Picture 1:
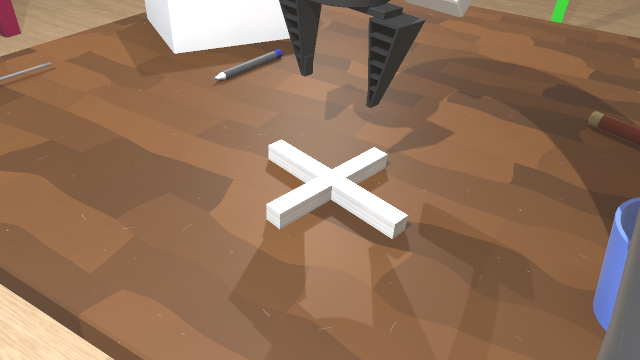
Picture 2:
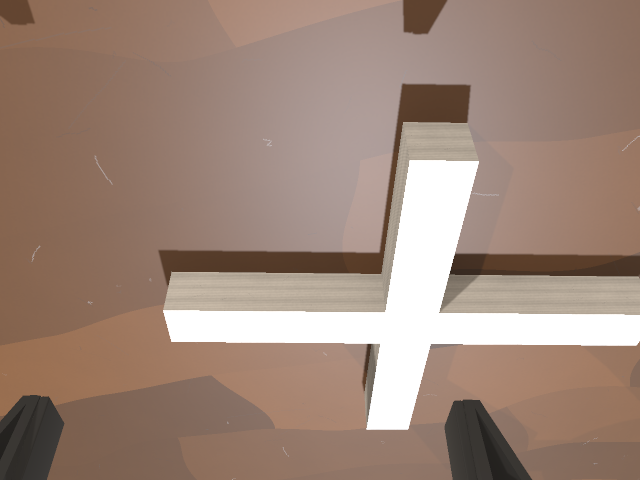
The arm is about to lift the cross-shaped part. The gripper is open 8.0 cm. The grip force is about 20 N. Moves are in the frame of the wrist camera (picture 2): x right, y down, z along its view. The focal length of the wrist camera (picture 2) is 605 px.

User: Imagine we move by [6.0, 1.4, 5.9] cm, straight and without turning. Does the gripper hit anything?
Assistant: No.

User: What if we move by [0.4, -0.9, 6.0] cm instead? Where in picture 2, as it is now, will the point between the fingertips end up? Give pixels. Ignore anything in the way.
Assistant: [290, 327]

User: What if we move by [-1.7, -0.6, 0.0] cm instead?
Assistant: [170, 380]
